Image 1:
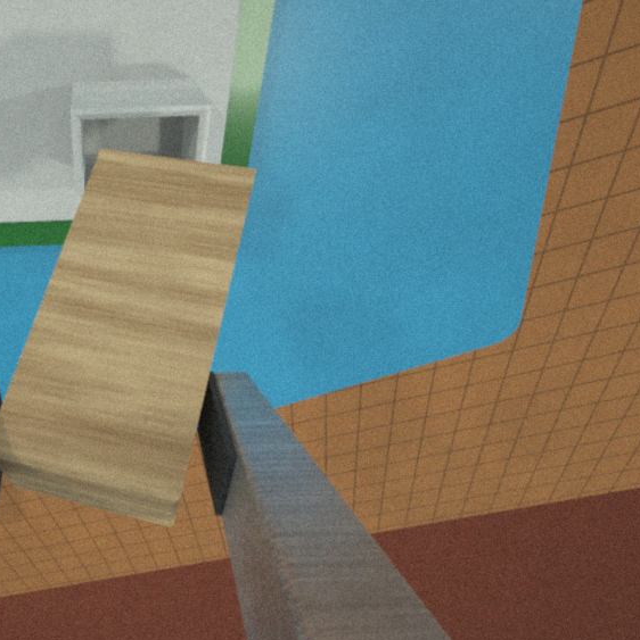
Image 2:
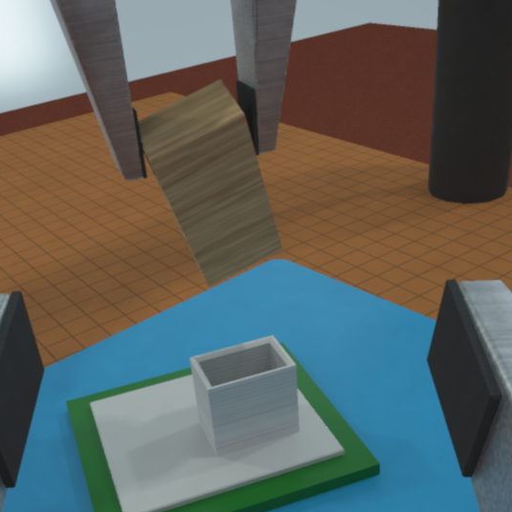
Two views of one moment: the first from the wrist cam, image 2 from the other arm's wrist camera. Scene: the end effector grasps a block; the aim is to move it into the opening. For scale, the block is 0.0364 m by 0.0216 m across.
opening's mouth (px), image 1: (139, 159)
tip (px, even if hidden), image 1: (174, 194)
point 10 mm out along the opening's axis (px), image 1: (141, 168)
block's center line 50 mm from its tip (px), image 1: (123, 363)
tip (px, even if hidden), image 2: (236, 252)
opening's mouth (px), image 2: (241, 361)
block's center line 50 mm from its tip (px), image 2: (207, 176)
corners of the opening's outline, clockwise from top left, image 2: (197, 359), (269, 339), (287, 363), (211, 384)
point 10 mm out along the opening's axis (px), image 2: (240, 343)
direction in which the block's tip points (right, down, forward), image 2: [0.23, 0.44, 0.87]
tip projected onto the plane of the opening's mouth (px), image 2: (246, 351)
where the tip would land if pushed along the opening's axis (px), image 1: (155, 134)

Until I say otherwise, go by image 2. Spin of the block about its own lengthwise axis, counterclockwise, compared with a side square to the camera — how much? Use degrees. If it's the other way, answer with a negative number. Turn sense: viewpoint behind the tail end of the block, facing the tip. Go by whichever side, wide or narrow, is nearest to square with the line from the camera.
7

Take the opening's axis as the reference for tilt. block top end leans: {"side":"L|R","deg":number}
{"side":"L","deg":10}

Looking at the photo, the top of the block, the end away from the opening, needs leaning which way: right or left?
right

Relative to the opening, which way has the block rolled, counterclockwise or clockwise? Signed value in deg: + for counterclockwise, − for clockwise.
0

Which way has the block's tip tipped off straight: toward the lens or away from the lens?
Away from the lens, by 28°.

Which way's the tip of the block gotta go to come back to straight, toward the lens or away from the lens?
Toward

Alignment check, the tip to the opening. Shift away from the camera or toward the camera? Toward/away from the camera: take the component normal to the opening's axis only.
toward

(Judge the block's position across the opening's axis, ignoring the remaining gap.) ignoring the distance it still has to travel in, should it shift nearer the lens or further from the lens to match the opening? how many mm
nearer the lens, 8.4 mm
